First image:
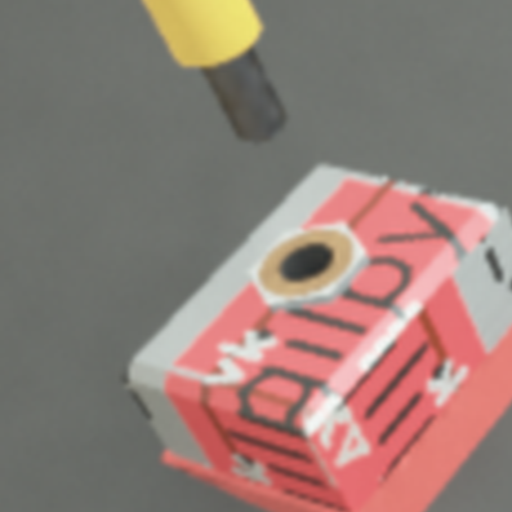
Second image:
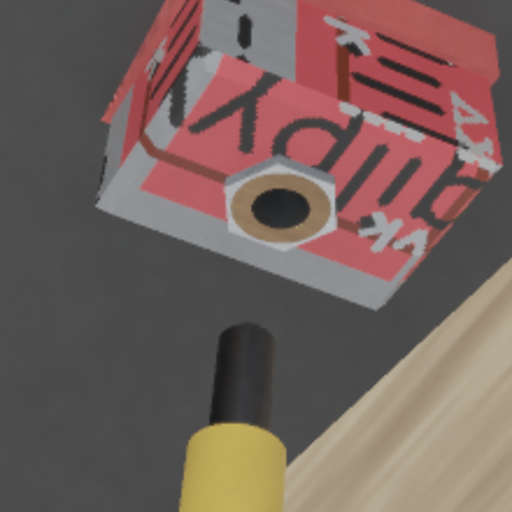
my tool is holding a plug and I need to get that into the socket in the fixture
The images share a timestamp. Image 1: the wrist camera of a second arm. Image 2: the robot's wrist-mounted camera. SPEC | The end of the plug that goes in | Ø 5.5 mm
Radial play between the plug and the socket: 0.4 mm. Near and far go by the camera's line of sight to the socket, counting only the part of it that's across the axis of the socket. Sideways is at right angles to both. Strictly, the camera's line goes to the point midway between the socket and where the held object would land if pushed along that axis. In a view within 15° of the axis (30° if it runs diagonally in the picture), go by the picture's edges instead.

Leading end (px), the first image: [265, 130]
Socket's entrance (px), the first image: [306, 262]
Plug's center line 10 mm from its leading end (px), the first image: [222, 49]
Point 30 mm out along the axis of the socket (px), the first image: [187, 32]
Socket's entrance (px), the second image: [280, 208]
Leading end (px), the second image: [248, 334]
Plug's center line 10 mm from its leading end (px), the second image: [238, 441]
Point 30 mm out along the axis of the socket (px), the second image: [272, 499]
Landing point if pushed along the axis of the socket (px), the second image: [255, 200]
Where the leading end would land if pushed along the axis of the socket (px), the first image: [322, 244]

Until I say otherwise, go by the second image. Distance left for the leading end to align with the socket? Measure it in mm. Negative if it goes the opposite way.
-2.8

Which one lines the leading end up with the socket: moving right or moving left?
Right

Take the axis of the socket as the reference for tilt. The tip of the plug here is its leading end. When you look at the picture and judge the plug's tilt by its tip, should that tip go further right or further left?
The tip should go further left.

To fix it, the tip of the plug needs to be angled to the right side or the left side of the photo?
It needs to be angled to the left side.

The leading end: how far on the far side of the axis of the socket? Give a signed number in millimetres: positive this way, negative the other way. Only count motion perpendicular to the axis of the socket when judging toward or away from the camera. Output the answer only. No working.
-1.2

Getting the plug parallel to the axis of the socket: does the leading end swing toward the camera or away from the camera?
Away
